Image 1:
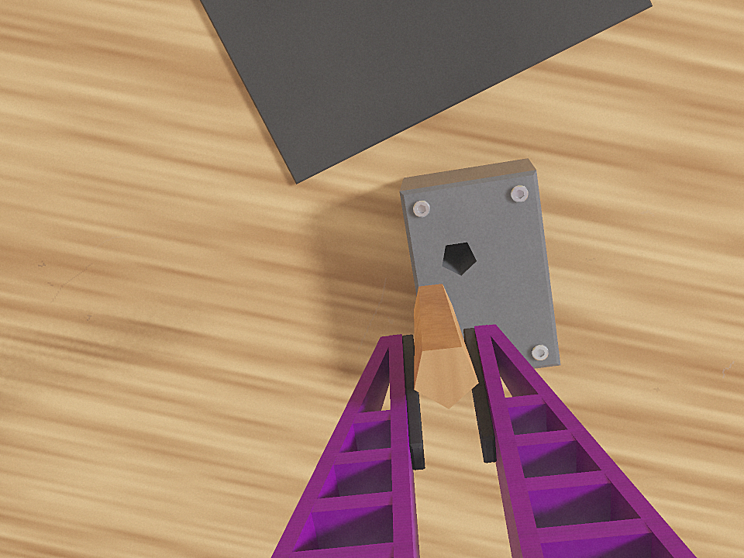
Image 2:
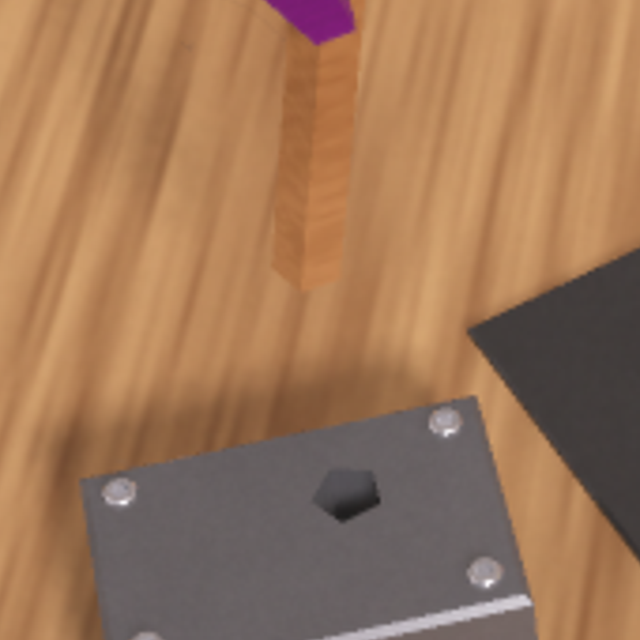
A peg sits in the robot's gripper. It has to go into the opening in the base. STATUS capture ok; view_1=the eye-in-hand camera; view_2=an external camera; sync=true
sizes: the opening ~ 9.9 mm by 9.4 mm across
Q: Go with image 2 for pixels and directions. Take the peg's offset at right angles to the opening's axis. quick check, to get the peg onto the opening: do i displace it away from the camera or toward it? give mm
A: toward the camera, 6.8 mm

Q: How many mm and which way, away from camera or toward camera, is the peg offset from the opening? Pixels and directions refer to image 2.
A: 6.8 mm away from the camera.

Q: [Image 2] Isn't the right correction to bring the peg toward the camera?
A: Yes

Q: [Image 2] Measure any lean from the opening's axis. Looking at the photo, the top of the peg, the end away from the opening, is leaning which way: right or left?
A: right

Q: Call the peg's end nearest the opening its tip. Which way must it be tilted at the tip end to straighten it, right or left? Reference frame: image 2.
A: right

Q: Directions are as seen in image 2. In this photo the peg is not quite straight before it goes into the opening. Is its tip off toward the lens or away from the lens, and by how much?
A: Away from the lens, 3°
